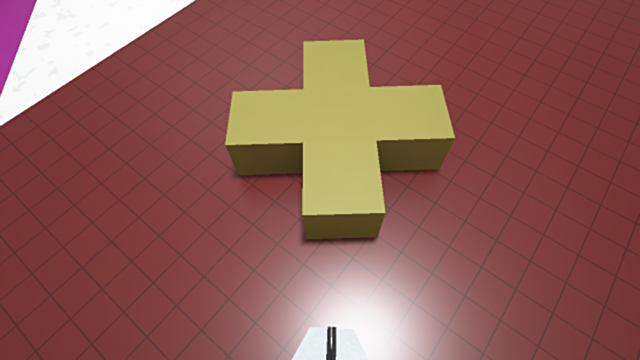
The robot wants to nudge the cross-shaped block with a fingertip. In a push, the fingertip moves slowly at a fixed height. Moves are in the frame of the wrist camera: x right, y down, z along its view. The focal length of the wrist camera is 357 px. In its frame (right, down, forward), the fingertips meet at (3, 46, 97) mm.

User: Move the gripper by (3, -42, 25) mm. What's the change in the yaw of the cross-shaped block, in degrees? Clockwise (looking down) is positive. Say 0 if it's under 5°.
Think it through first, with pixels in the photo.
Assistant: The push goes from (331, 349) to (337, 191).
In the photo, it goes mostly up.
The center of mass is at (337, 130).
The push's line passes through the center of mass.
Pushing up, through the center of mass, slides it with almost no turn.
Answer: 0

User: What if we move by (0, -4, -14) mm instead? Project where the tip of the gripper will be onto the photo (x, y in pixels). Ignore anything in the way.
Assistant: (333, 359)

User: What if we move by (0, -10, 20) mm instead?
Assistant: (329, 289)
